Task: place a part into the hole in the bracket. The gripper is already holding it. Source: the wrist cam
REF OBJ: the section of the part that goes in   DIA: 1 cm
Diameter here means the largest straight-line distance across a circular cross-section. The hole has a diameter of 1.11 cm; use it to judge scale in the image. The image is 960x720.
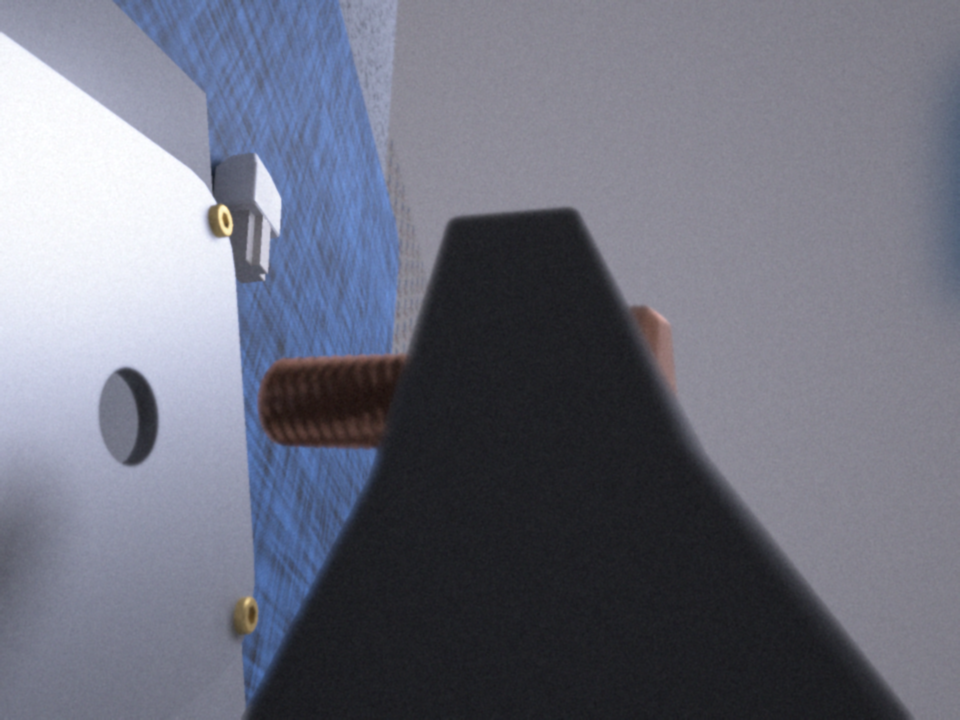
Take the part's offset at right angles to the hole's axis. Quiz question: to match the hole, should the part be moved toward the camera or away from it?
Toward it

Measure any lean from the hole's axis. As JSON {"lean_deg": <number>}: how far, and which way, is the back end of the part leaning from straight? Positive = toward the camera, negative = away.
{"lean_deg": 18.9}

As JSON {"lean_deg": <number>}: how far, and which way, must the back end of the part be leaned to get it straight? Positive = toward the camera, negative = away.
{"lean_deg": -18.9}

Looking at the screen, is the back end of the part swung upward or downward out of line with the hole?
downward

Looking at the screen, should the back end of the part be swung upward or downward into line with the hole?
upward
